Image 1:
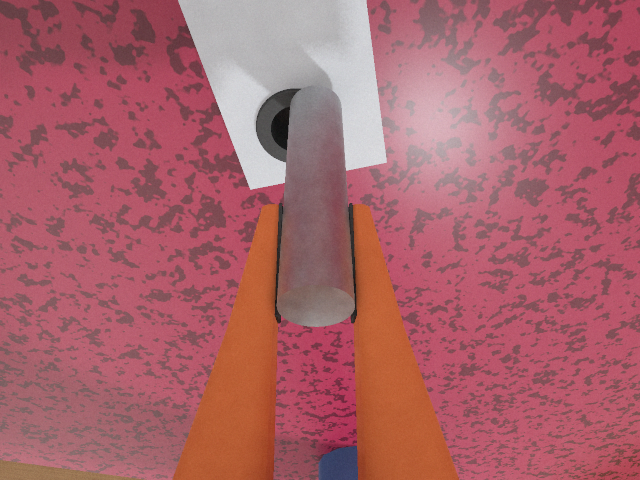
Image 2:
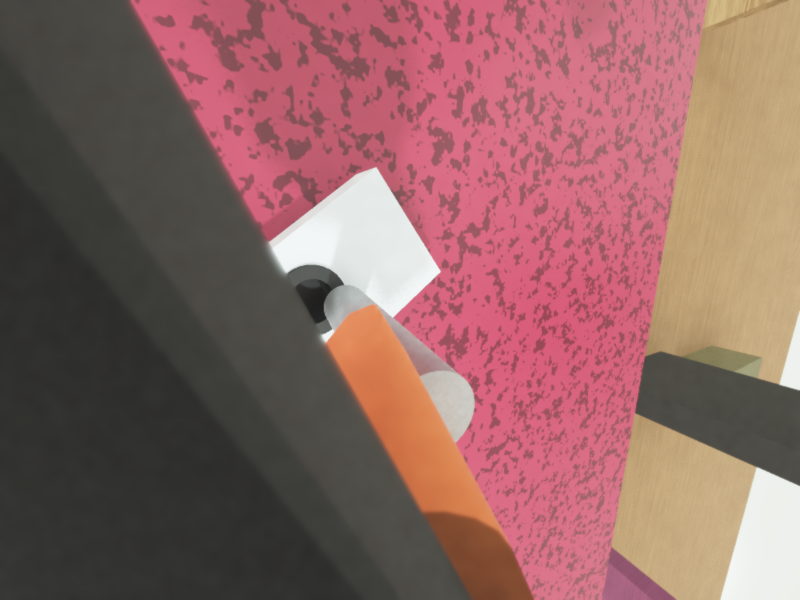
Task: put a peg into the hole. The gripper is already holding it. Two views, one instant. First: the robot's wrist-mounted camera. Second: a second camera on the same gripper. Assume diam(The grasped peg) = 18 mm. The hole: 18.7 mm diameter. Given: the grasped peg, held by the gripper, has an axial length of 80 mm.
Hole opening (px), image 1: x=296, y=129
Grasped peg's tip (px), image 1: x=315, y=108
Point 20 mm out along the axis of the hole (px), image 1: x=295, y=157
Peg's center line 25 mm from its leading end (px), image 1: x=315, y=154
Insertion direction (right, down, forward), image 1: [-0.03, -0.66, 0.75]
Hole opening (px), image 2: x=312, y=302
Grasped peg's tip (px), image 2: x=346, y=306
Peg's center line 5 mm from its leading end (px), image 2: x=348, y=309
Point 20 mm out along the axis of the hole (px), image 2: x=327, y=313
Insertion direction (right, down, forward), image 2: [-0.48, -0.19, 0.86]
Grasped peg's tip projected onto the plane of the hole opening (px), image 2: x=342, y=304
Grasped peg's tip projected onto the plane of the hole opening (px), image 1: x=315, y=103

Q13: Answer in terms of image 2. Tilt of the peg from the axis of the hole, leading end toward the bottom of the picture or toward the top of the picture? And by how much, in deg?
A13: 1.9° up

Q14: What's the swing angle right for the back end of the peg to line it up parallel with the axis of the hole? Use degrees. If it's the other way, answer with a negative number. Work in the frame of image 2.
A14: 8.1

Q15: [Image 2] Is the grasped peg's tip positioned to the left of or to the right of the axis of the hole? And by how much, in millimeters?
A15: 12.3 mm right

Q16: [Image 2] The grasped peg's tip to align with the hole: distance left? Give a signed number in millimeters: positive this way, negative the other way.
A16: 12.3

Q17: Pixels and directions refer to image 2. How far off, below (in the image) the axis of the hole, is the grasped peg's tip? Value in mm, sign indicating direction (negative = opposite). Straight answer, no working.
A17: 2.3

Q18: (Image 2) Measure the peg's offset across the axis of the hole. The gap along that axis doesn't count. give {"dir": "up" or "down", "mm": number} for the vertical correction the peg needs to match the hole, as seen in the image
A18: {"dir": "up", "mm": 2.3}
